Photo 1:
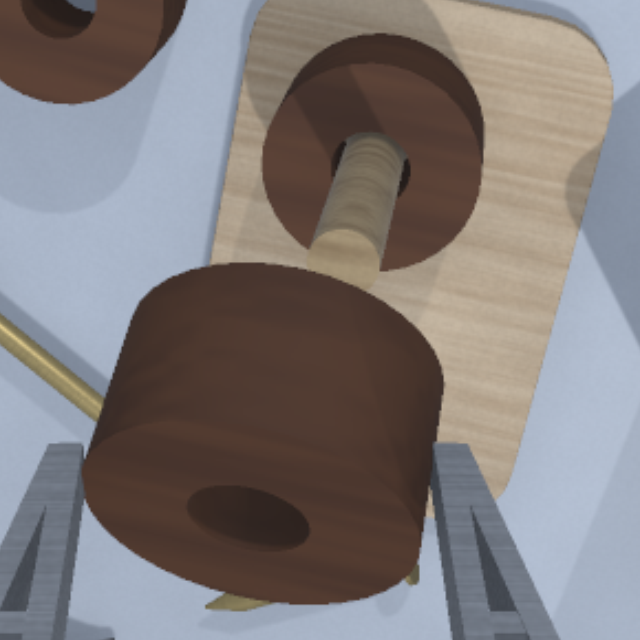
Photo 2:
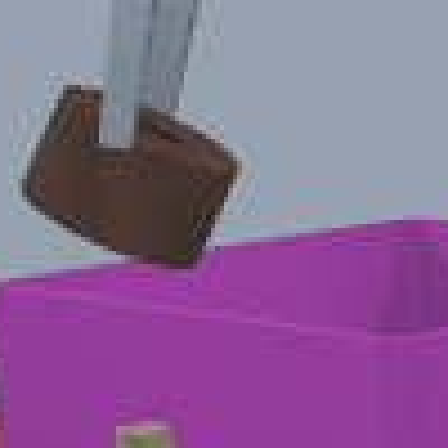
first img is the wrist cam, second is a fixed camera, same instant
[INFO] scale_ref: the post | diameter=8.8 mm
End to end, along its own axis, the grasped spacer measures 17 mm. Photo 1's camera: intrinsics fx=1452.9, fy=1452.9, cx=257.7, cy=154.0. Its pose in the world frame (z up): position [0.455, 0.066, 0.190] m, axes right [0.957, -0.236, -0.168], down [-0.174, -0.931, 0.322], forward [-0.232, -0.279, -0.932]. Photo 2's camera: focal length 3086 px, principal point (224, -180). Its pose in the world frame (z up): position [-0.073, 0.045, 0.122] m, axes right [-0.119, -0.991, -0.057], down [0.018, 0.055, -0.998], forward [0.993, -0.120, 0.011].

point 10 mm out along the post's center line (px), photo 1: (333, 298)

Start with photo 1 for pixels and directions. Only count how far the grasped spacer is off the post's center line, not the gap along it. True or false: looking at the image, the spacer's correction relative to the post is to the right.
True
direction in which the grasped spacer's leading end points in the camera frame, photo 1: [0.21, -0.72, 0.67]
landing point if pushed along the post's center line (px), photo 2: (120, 431)
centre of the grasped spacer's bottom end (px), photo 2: (108, 224)
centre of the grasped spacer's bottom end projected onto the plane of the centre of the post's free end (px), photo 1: (327, 235)
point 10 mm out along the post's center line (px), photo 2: (139, 366)
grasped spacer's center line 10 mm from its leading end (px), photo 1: (264, 451)
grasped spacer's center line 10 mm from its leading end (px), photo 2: (133, 168)

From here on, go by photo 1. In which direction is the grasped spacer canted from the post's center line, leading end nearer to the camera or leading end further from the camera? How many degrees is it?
nearer, 27°

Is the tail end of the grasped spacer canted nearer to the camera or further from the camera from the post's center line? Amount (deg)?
further, 27°
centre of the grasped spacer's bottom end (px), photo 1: (284, 363)
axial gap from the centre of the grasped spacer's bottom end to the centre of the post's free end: 33 mm

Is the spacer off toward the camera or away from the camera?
toward the camera

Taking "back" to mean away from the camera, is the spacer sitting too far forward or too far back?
too far forward
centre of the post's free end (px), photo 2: (143, 428)
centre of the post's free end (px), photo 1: (343, 263)

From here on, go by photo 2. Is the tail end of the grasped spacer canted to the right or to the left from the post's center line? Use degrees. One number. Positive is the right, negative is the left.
26

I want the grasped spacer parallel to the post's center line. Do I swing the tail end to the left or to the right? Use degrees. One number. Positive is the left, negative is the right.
26
